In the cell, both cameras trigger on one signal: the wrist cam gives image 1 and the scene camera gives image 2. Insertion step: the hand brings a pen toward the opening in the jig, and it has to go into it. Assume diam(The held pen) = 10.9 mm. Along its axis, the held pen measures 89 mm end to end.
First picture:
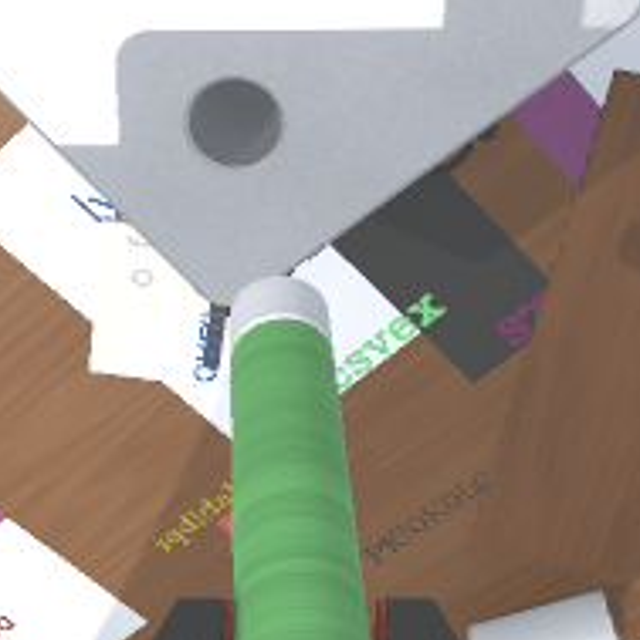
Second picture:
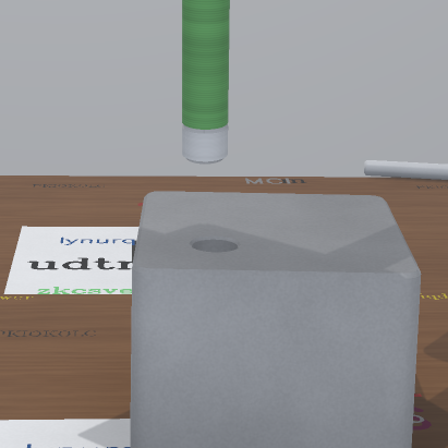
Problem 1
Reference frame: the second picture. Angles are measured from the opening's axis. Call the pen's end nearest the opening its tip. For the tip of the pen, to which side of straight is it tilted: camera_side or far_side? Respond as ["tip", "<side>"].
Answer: ["tip", "far_side"]

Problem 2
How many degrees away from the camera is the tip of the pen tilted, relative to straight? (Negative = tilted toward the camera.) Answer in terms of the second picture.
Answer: 7°

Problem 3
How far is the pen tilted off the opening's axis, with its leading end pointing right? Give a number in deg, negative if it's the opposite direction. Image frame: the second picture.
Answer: +1

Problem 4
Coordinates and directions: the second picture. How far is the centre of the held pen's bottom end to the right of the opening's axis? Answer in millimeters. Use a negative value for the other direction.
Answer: -3.0

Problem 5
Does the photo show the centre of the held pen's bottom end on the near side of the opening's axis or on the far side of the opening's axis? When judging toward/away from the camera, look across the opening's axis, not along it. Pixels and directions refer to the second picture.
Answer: Near side

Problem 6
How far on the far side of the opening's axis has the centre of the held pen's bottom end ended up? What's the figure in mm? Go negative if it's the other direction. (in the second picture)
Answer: -13.1
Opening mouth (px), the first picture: [235, 125]
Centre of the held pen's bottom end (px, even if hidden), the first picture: [279, 311]
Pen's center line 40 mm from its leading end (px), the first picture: [297, 583]
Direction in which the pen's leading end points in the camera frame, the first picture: [-0.06, -0.58, 0.81]
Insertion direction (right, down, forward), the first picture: [0.00, -0.50, 0.87]
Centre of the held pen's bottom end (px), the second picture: [204, 157]
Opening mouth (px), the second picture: [214, 244]
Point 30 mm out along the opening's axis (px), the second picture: [217, 127]
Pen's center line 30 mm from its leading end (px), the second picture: [205, 35]
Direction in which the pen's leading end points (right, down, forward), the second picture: [-0.01, 0.95, 0.30]
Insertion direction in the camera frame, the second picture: [-0.02, 0.98, 0.19]
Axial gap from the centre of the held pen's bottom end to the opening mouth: 25.7 mm
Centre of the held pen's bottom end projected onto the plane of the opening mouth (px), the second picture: [202, 260]
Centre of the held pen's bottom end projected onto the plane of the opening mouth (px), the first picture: [284, 214]

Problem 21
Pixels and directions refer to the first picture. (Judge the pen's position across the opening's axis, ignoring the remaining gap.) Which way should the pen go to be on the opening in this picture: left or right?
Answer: left

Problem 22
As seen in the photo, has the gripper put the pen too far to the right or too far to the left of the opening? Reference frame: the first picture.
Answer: It has put it too far to the right.
